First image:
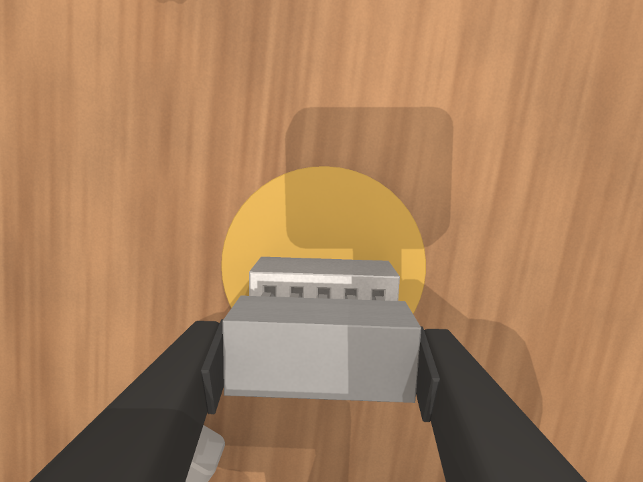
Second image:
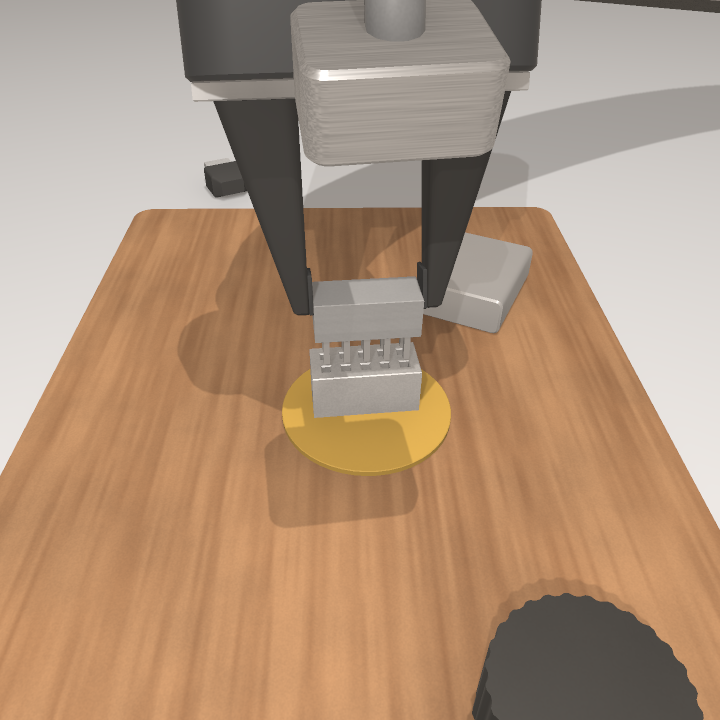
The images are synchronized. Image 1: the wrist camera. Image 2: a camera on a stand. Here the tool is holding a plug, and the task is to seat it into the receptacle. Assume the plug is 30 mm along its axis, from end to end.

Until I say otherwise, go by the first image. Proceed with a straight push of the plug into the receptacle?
Yes. It's lined up and straight, so guide it straight in.
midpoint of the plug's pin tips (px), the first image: [322, 311]
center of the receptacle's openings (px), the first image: [323, 307]
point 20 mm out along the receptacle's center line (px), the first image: [322, 335]
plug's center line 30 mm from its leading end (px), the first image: [320, 362]
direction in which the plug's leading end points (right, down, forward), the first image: [0.02, -0.17, 0.98]
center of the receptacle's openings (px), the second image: [364, 360]
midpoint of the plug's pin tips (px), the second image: [365, 353]
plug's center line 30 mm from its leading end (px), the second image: [366, 291]
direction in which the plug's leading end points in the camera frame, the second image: [0.00, 0.77, 0.64]
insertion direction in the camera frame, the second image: [0.00, 0.77, 0.64]
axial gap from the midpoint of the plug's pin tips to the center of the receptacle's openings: 3.5 mm
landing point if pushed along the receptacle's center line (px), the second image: [365, 359]
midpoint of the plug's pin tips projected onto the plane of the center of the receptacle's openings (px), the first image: [322, 307]
